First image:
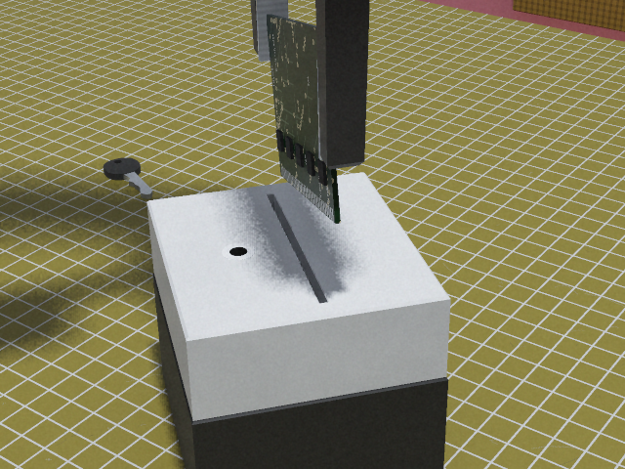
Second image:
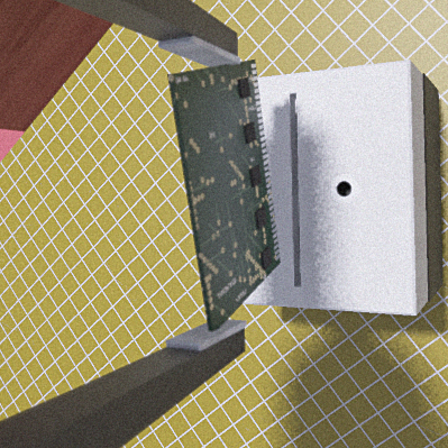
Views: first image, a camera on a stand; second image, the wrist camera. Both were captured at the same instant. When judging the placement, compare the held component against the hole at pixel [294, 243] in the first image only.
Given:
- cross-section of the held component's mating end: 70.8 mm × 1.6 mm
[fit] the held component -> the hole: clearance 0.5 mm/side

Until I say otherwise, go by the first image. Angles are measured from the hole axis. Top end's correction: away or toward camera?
toward
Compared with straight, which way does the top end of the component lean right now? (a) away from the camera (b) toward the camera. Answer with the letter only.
a
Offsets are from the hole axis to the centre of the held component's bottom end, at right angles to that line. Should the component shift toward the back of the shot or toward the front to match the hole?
Toward the back
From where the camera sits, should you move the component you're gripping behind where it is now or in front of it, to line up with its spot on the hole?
Behind
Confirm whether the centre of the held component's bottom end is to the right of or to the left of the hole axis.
Right
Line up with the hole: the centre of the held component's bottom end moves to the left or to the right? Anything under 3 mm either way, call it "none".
Left
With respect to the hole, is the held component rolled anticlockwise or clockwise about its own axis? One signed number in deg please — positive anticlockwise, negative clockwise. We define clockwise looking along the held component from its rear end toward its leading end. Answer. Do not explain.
0
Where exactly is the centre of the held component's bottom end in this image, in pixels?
(307, 197)
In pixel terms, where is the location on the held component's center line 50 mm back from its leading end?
(293, 32)
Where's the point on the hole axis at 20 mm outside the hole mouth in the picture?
(293, 188)
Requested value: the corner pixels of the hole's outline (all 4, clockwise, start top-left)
(266, 195), (274, 194), (327, 300), (319, 301)
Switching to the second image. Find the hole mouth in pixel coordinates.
(295, 190)
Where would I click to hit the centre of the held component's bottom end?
(266, 165)
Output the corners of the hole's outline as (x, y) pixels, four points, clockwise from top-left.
(289, 94), (296, 94), (300, 285), (294, 285)
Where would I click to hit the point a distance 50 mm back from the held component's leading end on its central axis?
(198, 207)
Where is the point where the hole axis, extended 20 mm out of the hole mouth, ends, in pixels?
(274, 190)
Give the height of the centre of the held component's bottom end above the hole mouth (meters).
0.0208 m
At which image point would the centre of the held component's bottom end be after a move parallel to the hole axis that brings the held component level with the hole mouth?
(288, 166)
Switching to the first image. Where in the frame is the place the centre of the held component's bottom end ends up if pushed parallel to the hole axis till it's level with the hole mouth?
(309, 255)
